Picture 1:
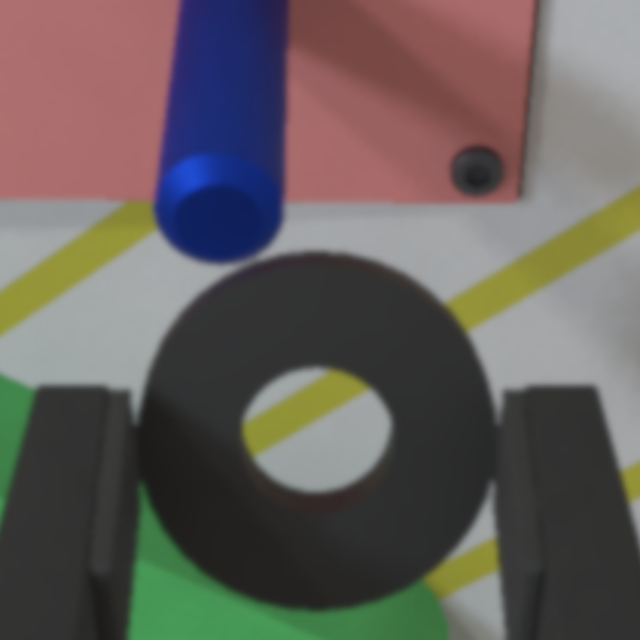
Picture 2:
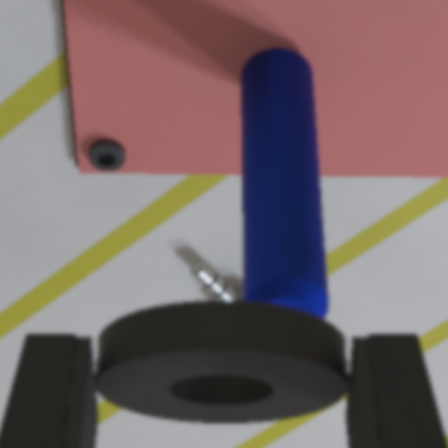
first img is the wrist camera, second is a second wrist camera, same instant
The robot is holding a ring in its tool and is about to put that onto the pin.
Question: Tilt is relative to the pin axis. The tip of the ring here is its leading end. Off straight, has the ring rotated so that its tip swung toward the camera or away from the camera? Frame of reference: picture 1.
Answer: Away from the camera

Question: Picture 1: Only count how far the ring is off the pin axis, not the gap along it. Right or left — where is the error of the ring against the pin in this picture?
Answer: Right

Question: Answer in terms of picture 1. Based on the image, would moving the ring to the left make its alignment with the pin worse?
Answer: No

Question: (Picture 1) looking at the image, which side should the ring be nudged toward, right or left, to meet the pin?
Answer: left

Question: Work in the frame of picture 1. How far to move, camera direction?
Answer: 11.4 mm toward the camera.
